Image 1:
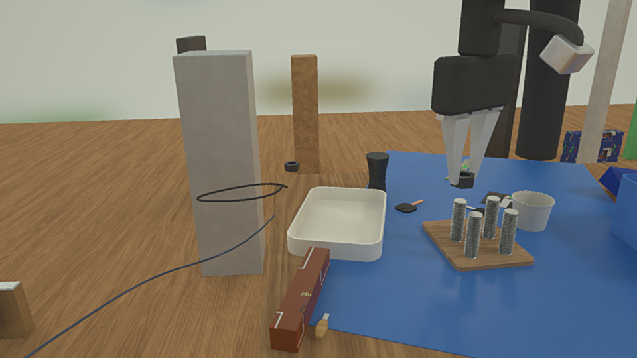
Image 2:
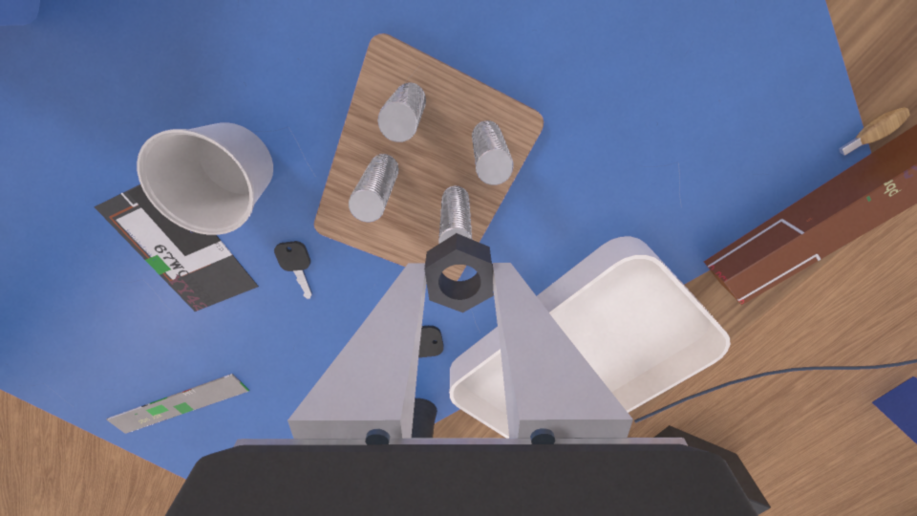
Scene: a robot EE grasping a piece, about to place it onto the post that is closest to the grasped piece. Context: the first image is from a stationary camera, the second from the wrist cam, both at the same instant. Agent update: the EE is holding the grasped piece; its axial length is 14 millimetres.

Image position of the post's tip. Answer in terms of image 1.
(460, 200)
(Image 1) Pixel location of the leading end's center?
(462, 184)
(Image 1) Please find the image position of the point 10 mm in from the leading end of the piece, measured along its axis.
(462, 177)
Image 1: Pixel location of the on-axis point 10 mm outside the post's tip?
(461, 192)
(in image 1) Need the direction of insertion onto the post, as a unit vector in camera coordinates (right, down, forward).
[0.02, 0.94, 0.35]
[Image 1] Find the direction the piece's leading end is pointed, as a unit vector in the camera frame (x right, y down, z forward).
[0.02, 0.94, 0.35]
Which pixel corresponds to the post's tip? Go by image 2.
(455, 243)
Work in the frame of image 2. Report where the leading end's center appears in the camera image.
(459, 264)
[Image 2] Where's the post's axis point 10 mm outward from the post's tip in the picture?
(455, 253)
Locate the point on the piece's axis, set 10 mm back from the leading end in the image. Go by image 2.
(459, 277)
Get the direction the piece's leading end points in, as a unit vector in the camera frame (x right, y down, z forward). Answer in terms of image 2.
[0.00, -0.52, 0.85]
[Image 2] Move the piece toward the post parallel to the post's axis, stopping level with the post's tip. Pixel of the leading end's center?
(459, 240)
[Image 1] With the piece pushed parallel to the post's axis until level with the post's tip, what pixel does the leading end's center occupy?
(460, 201)
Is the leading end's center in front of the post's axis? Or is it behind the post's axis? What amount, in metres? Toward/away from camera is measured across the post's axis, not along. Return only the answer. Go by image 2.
In front, 0.0014 m
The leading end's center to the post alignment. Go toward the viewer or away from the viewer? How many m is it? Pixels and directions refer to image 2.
Away, 0.0014 m
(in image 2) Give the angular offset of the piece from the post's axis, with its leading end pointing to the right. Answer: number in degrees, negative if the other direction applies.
0
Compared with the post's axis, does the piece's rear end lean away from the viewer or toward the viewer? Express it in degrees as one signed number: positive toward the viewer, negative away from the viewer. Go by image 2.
0
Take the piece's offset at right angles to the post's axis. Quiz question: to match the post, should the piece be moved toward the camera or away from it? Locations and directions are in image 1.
Away from it
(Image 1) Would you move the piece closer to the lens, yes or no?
No
